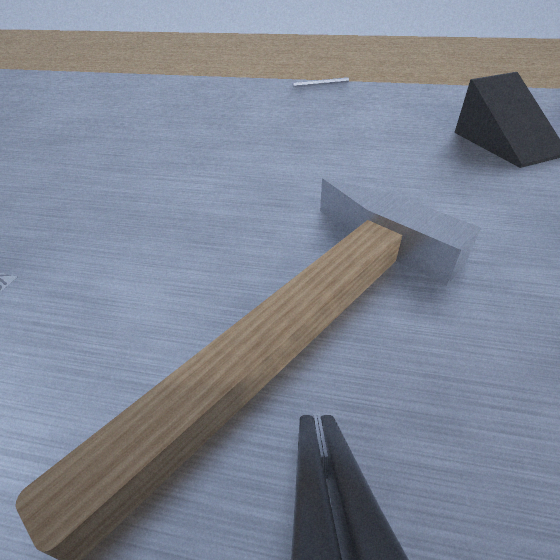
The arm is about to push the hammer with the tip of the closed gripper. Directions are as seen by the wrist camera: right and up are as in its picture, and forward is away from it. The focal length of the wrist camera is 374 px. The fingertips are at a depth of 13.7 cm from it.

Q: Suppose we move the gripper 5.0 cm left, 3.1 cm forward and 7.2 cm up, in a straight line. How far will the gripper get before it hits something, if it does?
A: About 2.5 cm

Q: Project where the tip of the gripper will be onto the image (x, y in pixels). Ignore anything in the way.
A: (198, 236)

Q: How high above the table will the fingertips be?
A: 3.7 cm

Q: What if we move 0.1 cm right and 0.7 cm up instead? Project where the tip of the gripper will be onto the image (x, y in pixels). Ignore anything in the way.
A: (320, 403)
